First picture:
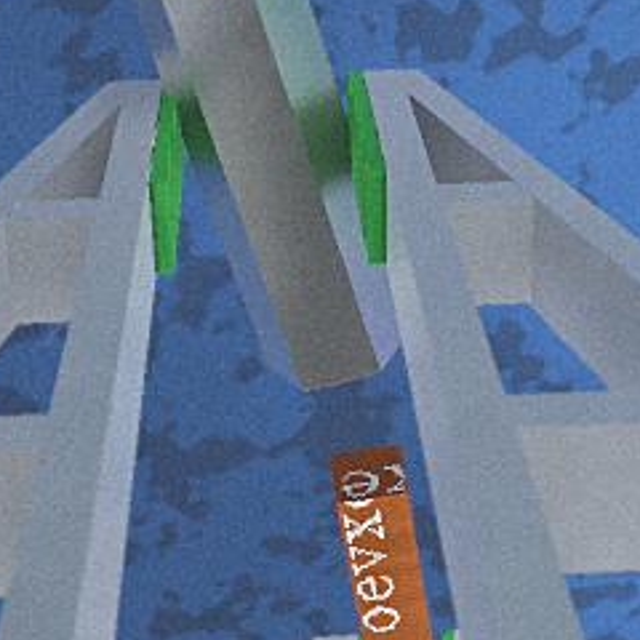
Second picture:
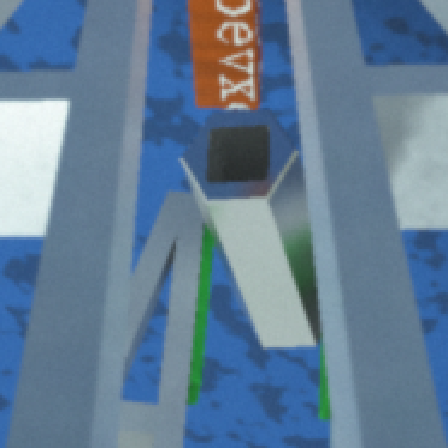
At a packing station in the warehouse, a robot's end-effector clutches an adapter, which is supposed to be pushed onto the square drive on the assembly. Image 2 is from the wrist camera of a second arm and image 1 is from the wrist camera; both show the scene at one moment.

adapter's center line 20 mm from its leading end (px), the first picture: [268, 140]
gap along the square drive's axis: 12.8 mm
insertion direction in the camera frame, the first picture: [0.17, 0.85, 0.50]

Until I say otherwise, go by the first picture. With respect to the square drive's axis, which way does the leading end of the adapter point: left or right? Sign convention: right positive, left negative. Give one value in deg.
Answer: 8
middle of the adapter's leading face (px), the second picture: [238, 153]

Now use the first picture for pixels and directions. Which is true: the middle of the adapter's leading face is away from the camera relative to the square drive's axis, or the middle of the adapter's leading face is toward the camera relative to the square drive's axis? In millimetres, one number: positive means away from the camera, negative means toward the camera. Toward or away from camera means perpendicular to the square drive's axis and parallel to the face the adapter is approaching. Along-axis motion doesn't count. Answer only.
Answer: 1.5

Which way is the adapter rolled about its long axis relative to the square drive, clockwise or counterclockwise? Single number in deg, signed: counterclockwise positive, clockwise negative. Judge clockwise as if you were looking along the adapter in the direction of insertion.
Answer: -1
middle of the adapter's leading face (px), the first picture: [341, 349]
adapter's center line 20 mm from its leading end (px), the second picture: [268, 242]

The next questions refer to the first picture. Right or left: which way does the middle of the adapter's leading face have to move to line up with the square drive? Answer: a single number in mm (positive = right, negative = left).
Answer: 0.3
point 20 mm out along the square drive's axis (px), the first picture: [334, 290]
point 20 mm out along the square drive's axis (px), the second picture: [235, 207]
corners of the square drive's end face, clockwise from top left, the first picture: [330, 454], [399, 443], [408, 492], [335, 504]
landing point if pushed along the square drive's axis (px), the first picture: [362, 462]
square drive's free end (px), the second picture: [229, 84]

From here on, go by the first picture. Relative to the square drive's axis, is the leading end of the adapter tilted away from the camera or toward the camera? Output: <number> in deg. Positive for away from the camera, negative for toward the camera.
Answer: -9

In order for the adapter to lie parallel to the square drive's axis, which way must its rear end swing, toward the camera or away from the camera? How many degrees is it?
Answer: toward, 9°
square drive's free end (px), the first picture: [368, 473]
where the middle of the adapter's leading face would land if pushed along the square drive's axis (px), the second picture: [234, 72]

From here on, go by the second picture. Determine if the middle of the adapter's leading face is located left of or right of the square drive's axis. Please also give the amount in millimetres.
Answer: right, 0.5 mm

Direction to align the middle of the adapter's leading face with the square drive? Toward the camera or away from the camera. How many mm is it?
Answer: toward, 1.5 mm

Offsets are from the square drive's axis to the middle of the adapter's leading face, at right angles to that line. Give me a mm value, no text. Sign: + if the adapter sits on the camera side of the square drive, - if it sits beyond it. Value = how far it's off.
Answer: -1.5
